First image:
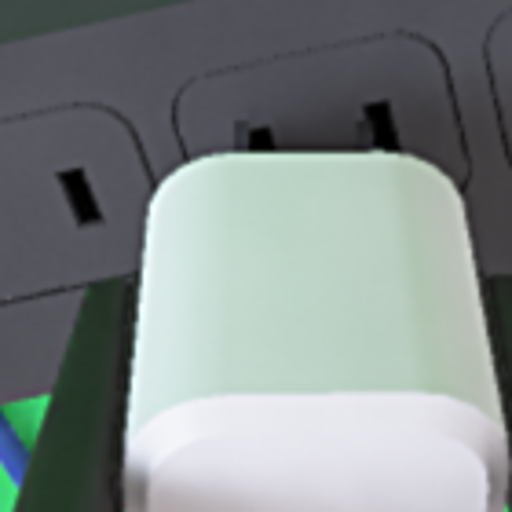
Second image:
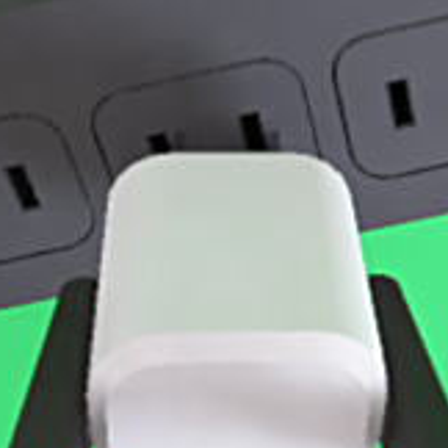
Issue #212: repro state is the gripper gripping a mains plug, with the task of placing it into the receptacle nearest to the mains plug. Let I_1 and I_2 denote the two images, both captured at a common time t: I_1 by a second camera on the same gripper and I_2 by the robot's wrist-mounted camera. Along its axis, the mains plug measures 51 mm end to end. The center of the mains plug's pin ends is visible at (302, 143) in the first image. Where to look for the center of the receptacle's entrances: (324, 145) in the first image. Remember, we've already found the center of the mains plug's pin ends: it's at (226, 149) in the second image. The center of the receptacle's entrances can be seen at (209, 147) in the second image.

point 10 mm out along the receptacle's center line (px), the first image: (327, 201)
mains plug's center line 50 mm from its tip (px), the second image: (238, 422)
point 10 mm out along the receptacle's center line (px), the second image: (210, 189)
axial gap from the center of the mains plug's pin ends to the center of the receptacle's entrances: 0.2 mm
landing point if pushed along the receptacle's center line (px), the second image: (226, 149)
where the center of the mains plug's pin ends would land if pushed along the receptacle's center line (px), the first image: (302, 142)
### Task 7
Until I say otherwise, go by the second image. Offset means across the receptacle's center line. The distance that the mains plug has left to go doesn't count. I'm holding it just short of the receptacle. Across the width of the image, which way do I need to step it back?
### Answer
To the left.
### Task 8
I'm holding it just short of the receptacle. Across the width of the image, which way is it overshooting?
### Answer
To the right.
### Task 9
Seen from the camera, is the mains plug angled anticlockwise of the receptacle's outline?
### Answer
No
